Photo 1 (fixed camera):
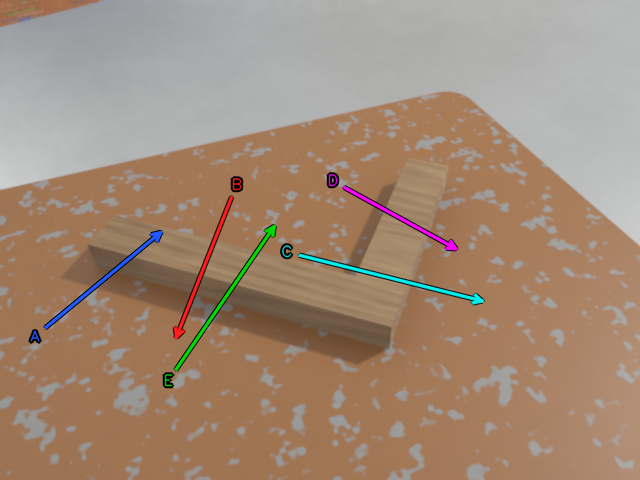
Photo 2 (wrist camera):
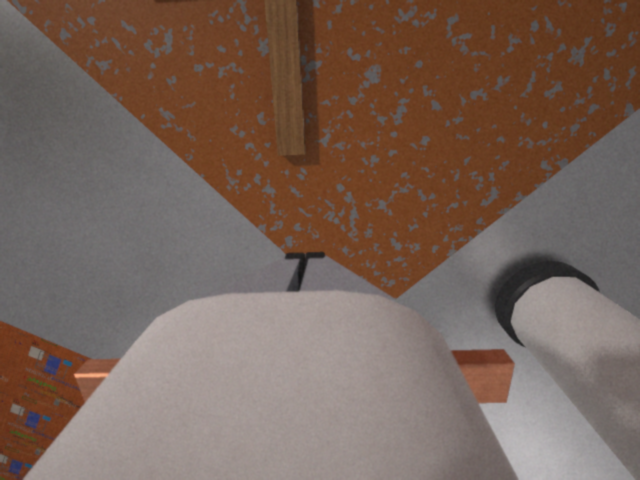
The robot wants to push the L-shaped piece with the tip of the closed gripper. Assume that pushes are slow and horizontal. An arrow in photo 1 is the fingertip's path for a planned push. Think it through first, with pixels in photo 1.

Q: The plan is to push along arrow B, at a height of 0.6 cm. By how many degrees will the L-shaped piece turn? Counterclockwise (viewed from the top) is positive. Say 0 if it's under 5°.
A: Center of mass: [309, 255]
Path: [231, 197] to [176, 337]
Looking along the push, its line passes 4.7 cm right of the center of mass.
Pushing on the right turns it counterclockwise.
Answer: 37
